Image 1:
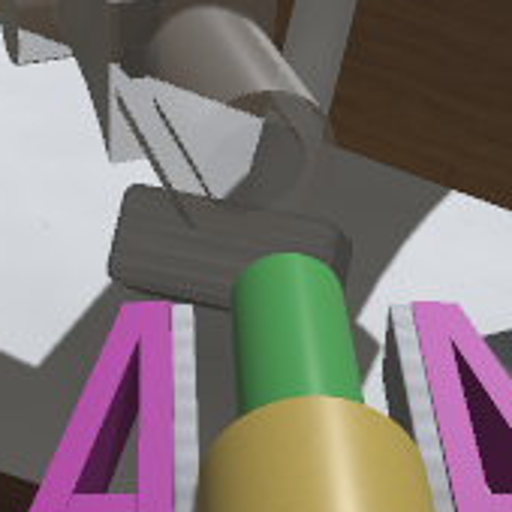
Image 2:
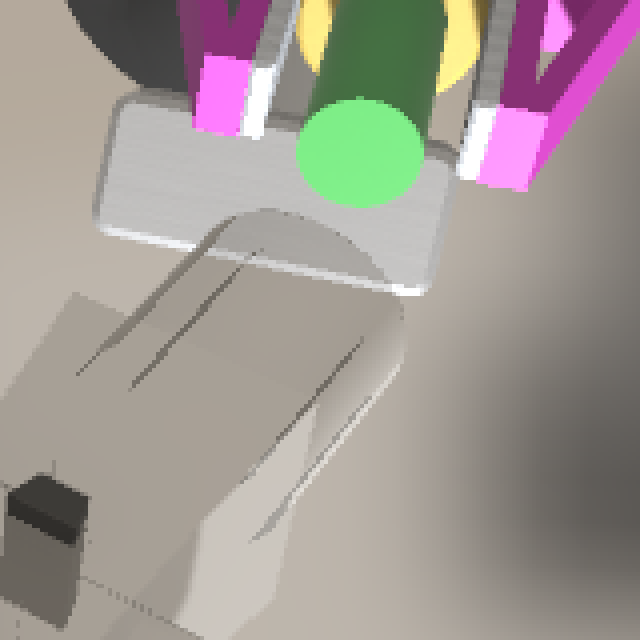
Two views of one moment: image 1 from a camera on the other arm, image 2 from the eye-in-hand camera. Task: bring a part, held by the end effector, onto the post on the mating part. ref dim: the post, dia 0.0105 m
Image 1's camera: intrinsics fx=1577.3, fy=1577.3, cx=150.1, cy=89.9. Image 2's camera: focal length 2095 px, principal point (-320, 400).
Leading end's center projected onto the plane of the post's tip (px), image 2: (329, 182)
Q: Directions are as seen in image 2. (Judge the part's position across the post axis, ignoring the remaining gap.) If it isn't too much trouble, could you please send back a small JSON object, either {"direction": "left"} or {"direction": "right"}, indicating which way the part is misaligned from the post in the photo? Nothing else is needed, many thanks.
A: {"direction": "left"}
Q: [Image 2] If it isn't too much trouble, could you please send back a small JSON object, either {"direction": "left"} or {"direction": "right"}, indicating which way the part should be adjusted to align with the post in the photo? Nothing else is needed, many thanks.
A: {"direction": "right"}
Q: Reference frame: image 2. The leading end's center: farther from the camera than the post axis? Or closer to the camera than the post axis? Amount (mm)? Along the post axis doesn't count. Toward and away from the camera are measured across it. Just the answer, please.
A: 3.3 mm farther
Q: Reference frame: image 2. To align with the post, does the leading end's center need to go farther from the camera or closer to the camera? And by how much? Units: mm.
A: 3.3 mm closer
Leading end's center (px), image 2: (297, 307)
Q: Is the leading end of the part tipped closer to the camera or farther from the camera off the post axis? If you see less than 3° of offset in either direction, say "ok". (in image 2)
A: Closer
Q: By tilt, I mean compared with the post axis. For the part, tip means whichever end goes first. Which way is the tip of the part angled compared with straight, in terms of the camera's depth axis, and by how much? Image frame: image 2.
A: Toward the camera, 9°
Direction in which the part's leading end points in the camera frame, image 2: [0.63, -0.56, 0.54]
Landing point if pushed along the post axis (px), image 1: (266, 271)
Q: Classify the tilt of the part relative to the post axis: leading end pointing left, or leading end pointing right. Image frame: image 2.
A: Right
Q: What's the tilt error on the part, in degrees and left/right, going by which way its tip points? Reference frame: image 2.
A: 18° right
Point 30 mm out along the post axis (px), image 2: (315, 340)
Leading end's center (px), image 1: (254, 168)
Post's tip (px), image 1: (286, 302)
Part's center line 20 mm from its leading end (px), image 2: (171, 452)
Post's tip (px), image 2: (359, 153)
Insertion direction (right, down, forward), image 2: [0.35, -0.55, 0.75]
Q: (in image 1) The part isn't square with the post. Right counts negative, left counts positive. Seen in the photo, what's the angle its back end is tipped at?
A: 17°
